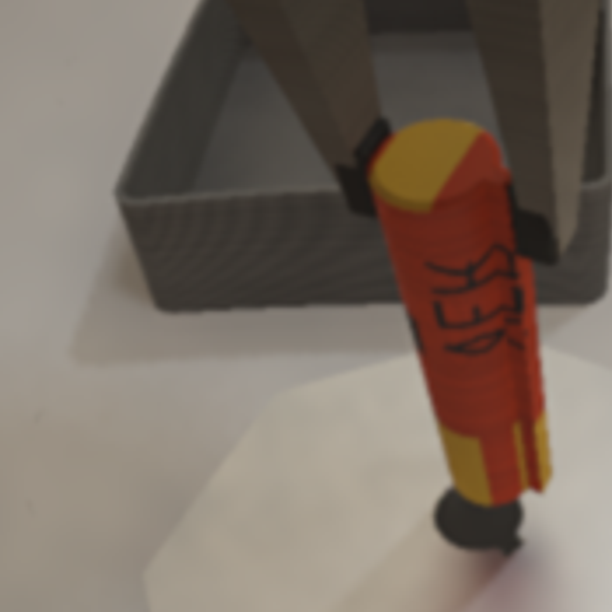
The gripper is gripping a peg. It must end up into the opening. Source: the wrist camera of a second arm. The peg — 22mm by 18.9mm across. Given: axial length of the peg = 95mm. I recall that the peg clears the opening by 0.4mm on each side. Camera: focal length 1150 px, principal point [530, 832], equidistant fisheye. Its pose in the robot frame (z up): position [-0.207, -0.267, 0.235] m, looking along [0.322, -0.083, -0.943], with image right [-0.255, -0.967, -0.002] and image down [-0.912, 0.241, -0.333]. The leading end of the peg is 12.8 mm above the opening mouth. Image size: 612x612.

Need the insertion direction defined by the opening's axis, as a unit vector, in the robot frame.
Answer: [0.00, 0.00, -1.00]
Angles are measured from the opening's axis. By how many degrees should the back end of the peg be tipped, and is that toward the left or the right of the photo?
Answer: 4.0°, toward the right.
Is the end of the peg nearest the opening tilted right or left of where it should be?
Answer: right
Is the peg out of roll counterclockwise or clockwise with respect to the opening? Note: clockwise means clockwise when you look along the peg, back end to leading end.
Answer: Counterclockwise
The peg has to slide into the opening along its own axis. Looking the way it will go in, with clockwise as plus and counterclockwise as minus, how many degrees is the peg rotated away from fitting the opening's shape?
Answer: -24.0°
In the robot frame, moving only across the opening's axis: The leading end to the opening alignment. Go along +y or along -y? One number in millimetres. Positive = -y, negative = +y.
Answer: -4.4
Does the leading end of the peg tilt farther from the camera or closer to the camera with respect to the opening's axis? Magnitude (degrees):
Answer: Farther, 8.8°
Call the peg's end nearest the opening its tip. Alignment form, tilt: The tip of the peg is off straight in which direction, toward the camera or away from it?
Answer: The tip is off straight by 8.8° away from the camera.
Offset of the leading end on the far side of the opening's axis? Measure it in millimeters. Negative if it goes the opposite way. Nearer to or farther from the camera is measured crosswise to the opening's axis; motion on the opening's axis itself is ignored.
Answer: 2.5
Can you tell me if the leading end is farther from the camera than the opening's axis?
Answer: Yes
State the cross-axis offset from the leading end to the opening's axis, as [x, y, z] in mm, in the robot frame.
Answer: [-1.7, 4.4, 0.0]
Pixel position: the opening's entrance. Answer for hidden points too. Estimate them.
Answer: [478, 513]
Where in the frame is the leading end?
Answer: [494, 468]
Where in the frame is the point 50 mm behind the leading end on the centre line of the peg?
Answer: [468, 334]
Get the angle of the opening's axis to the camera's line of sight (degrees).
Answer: 35.5°
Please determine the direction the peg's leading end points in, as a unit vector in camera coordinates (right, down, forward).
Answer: [0.06, 0.18, 0.98]
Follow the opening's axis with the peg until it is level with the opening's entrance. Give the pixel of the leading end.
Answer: [496, 503]
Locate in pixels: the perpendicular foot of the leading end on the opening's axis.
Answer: [475, 478]
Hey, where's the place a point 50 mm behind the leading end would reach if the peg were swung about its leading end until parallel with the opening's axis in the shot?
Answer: [486, 300]
